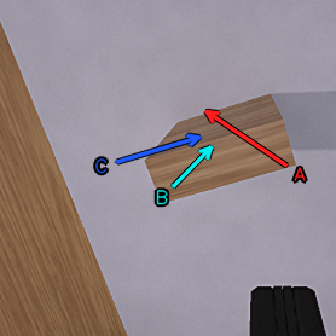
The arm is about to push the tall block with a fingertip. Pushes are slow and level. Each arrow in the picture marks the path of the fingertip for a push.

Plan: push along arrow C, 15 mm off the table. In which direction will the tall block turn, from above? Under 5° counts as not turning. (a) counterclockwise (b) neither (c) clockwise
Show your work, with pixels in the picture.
The push goes from (117, 161) to (198, 137).
In the picture, it goes mostly right.
The center of mass is at (225, 139). Projected to the push's height, it's at (227, 128).
The push's line passes through the center of mass.
Pushing right, through the center of mass, slides it with almost no turn.
Answer: b
